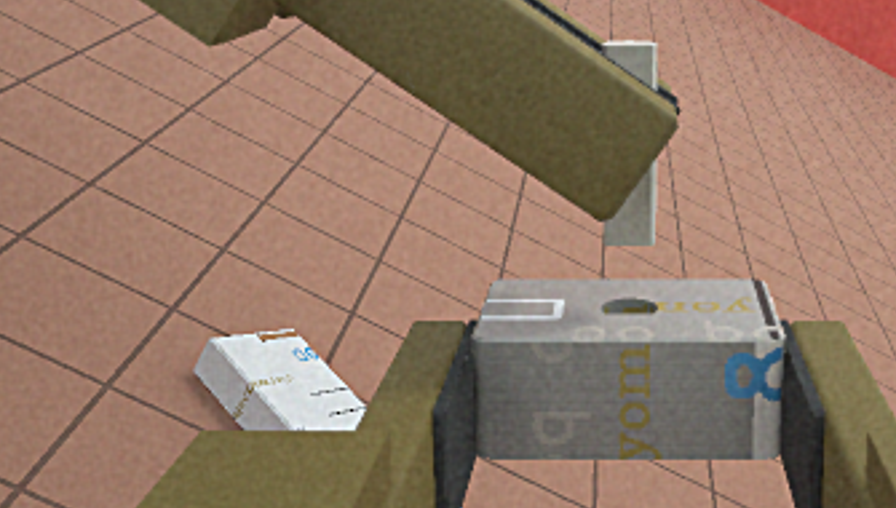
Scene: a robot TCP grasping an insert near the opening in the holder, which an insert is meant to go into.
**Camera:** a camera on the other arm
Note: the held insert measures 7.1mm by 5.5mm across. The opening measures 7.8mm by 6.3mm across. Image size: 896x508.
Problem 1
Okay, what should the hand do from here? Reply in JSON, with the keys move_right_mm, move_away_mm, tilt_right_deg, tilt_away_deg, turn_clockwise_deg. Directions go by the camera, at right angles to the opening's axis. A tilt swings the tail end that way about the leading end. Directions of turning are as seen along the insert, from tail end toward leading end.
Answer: {"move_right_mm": 0.0, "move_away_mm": 0.0, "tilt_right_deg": 0, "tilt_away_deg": 0, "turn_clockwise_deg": 0}
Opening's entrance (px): (629, 308)
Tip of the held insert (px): (629, 241)
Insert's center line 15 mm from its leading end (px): (629, 132)
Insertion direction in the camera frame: [0.00, 0.98, 0.22]
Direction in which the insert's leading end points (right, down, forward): [0.00, 0.98, 0.22]
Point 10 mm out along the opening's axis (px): (629, 237)
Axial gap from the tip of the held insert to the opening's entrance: 9 mm
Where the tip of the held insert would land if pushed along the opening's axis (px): (629, 308)
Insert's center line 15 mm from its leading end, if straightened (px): (629, 132)
